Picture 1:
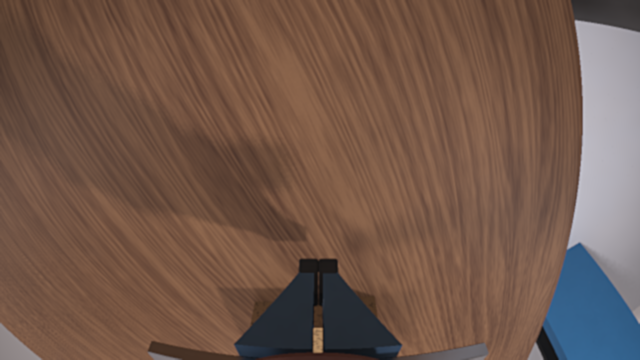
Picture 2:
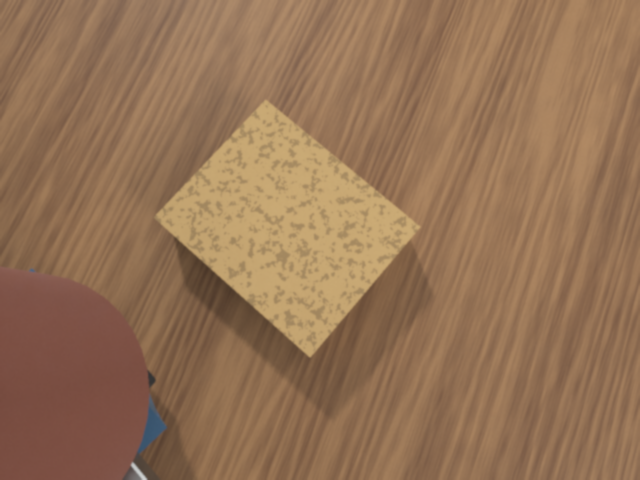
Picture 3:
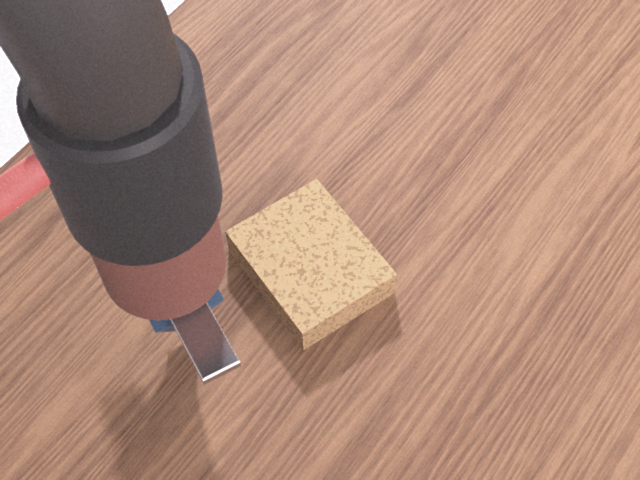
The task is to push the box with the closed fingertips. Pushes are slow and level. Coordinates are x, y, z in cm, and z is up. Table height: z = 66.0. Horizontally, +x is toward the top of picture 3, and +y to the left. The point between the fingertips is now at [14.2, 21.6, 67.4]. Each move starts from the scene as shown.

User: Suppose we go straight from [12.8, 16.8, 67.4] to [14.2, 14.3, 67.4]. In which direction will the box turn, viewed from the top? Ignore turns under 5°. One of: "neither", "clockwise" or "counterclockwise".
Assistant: counterclockwise

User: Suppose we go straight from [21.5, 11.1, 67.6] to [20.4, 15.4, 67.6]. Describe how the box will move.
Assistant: It slides, and turns counterclockwise by about 30° (seen from above).

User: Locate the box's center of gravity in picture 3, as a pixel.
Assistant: [310, 261]
